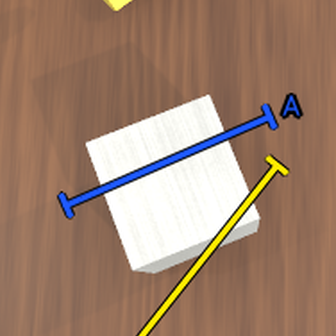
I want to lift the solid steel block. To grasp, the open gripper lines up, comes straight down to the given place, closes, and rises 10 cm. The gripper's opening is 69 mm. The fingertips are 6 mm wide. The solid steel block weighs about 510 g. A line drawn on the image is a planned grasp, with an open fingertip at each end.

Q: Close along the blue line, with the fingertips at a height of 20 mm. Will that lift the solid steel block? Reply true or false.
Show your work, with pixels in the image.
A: Open fingertips: (65, 205) and (269, 116)
Way in: clear.
The fingers overlap it by 29 mm from their tips.
Width at the pads: 36 mm
Once gripped, the pads press on it head-on.
Weight: about 510 g
Center of mass: (179, 191), 11 mm horizontally from the middle of where it's gripped
The pads can hold that.
Answer: true
